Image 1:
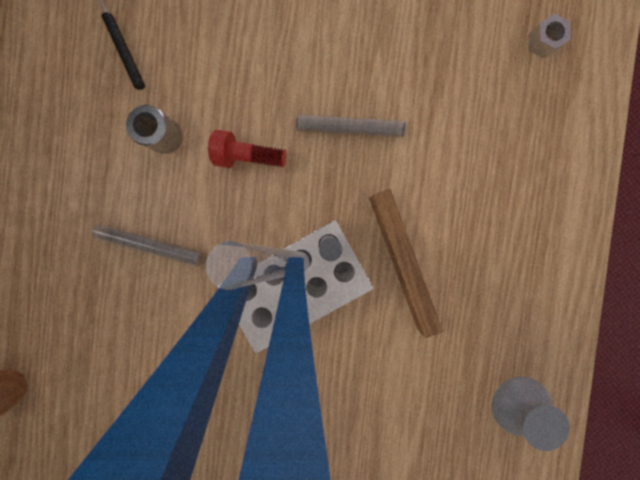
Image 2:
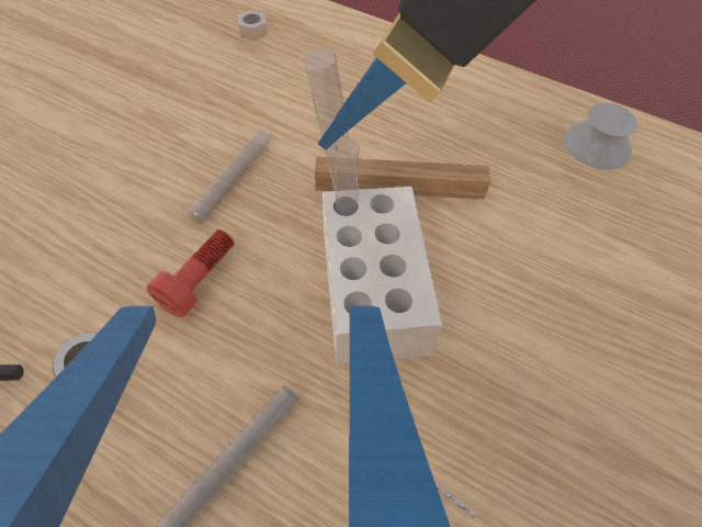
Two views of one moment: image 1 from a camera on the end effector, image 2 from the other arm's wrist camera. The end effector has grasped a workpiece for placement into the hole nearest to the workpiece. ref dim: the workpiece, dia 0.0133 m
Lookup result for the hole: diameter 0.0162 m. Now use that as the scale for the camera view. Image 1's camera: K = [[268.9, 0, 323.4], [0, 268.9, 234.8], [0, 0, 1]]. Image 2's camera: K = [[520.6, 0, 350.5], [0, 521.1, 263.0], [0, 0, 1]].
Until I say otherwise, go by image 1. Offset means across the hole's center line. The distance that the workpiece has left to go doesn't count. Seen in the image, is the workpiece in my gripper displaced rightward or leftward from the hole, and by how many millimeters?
Rightward, 1 mm
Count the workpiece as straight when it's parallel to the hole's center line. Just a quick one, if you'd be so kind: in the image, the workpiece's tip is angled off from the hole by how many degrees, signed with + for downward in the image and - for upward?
+6°
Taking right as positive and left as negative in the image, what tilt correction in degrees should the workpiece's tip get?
-7°
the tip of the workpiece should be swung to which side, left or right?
left
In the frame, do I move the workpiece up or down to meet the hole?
down
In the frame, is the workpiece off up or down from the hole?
up
